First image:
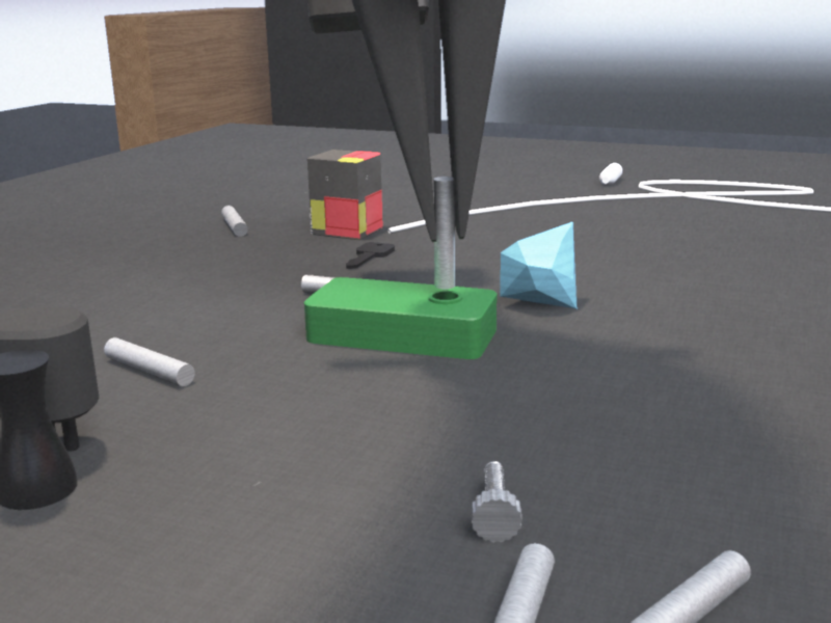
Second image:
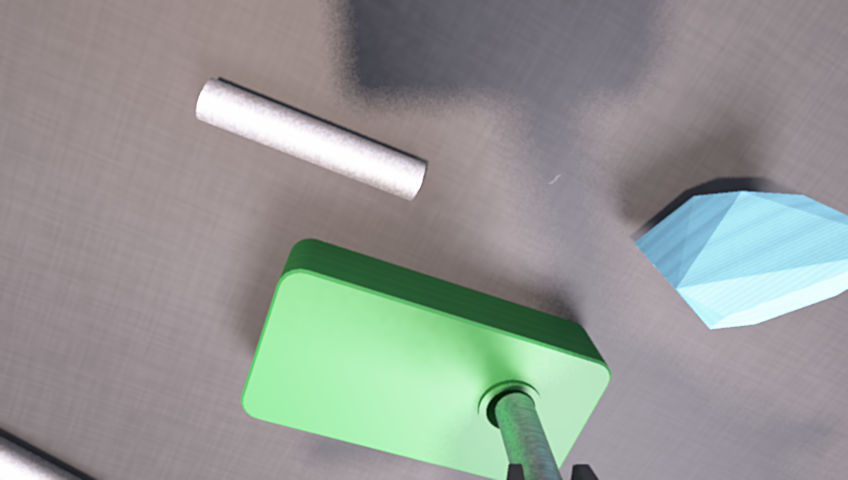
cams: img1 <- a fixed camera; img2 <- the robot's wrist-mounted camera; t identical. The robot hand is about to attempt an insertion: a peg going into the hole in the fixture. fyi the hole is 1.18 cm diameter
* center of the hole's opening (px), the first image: [445, 295]
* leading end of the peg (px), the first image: [444, 285]
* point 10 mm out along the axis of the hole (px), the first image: [445, 274]
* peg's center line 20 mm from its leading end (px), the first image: [444, 242]
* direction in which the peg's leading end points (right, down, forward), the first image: [0.01, 0.94, 0.34]
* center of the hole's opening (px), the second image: [510, 410]
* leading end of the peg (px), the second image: [514, 409]
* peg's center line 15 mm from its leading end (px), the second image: [530, 457]
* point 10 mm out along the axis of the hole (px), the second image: [519, 439]
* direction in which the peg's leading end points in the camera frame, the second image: [-0.06, -0.37, 0.93]
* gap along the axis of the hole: 3.7 mm
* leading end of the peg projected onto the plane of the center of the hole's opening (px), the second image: [511, 399]
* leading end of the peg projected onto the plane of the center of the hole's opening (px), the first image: [444, 293]
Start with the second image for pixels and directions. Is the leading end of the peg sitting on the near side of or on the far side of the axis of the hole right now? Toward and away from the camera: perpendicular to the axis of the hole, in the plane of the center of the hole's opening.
near side
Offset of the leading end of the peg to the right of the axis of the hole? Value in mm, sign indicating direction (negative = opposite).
1.0
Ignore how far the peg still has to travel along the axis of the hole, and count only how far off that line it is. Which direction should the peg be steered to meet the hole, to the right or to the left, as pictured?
It should be steered to the left.
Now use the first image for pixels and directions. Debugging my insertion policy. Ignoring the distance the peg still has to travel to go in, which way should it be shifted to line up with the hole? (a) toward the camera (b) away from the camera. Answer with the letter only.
a
